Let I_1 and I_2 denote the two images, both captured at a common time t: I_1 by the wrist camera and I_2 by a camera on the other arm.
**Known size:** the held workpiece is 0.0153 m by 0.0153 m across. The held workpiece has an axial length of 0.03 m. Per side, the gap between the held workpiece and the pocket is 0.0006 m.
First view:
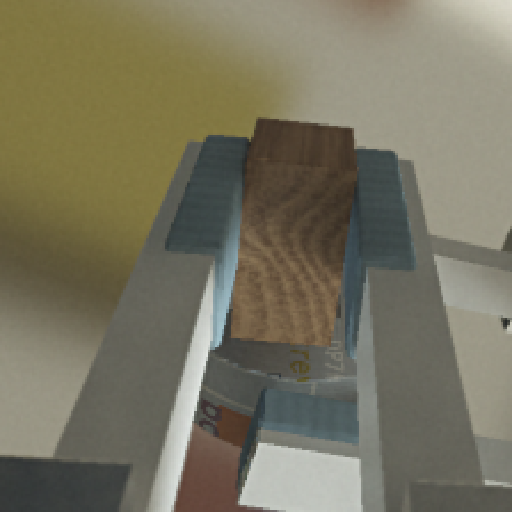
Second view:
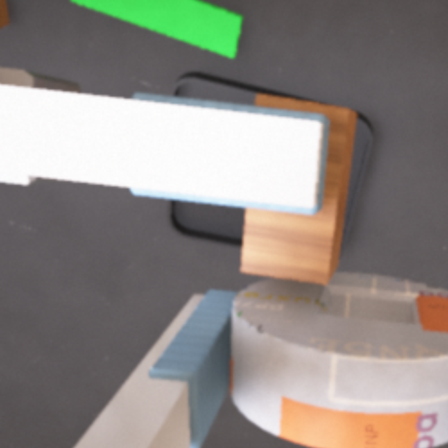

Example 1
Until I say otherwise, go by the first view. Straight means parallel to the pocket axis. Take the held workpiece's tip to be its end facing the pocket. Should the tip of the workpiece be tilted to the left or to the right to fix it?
The tip should be tilted to the left.
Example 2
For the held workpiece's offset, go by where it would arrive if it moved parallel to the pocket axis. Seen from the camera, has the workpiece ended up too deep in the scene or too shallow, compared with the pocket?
Too shallow
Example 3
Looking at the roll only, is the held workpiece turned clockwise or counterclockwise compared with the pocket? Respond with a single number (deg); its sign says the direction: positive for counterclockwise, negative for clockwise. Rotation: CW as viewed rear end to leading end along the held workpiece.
-3
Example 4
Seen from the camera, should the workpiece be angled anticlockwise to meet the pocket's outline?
Yes
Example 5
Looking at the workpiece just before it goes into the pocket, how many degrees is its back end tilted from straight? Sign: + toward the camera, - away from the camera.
-2°
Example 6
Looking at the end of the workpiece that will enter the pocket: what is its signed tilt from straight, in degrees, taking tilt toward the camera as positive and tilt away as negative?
2°
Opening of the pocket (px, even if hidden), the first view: (285, 277)
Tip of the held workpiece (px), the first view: (283, 311)
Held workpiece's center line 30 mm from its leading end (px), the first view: (304, 142)
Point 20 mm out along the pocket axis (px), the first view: (299, 183)
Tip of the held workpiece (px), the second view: (292, 269)
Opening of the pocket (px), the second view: (371, 302)
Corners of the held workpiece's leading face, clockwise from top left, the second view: (241, 272), (263, 255), (337, 267), (326, 285)
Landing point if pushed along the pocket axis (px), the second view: (291, 293)
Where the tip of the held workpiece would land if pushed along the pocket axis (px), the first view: (280, 335)
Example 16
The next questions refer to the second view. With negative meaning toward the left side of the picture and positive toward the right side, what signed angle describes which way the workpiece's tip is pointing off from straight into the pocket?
-2°
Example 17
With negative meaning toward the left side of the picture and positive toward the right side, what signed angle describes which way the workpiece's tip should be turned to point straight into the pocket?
+2°
